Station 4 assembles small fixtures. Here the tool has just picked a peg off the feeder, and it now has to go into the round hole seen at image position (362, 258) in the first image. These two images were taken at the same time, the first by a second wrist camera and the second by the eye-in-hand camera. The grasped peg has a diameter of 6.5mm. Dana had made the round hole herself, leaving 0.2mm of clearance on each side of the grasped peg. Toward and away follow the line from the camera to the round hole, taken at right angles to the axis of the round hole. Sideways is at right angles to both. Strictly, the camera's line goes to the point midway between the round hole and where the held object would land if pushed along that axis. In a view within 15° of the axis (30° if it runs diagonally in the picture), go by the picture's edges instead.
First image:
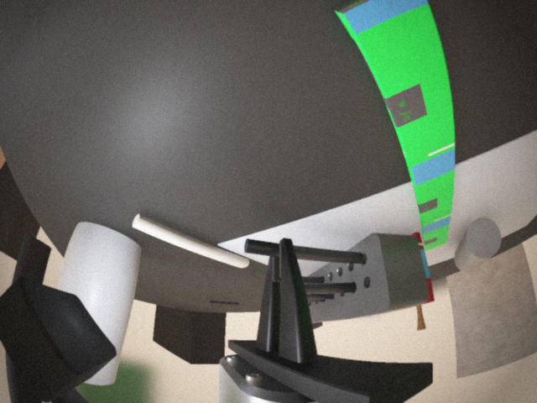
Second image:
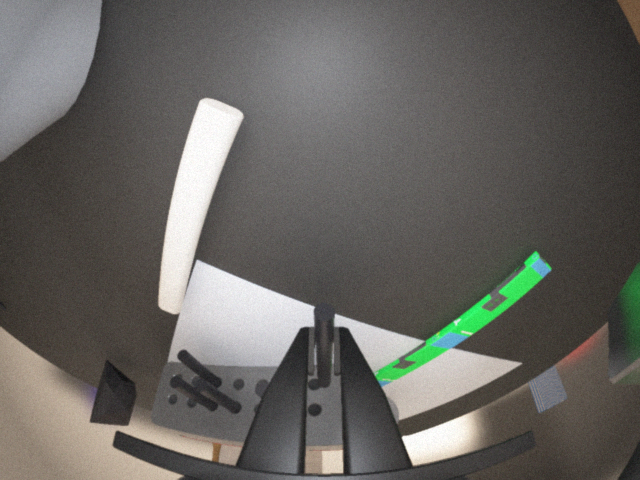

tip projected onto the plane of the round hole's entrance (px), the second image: (326, 386)
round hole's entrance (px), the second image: (314, 383)
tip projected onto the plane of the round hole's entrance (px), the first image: (369, 258)
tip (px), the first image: (359, 258)
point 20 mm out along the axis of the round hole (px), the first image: (334, 258)
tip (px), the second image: (324, 382)
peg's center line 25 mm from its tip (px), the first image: (323, 255)
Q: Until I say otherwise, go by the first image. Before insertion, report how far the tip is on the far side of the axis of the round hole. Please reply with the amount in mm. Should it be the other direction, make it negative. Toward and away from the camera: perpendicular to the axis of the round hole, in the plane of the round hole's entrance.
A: -6.5
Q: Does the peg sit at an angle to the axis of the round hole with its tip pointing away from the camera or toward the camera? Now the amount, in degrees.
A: 8° away
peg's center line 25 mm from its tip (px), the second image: (324, 363)
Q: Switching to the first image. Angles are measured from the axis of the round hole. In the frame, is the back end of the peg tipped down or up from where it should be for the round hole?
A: up
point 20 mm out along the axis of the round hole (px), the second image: (306, 370)
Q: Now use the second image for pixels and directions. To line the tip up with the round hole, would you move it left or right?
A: left
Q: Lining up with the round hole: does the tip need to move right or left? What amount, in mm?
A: 5.0 mm left
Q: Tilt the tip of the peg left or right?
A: Right
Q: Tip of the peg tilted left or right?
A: Left
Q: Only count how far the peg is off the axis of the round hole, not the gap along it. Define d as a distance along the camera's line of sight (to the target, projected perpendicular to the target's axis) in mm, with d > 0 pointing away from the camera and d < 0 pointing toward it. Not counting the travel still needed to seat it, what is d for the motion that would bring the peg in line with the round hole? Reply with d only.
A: 4.1
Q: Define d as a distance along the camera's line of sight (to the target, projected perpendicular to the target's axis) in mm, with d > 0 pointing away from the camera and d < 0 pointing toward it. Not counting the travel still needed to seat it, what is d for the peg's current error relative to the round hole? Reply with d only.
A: -4.1
